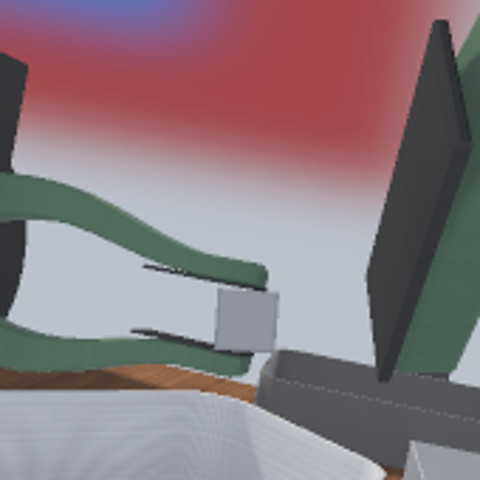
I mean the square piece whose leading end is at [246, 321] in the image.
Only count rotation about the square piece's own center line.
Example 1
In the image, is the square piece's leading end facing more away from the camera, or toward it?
toward

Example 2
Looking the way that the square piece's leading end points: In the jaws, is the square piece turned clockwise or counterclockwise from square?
clockwise

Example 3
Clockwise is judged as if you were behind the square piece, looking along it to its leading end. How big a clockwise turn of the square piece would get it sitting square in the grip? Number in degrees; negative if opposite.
-7.3
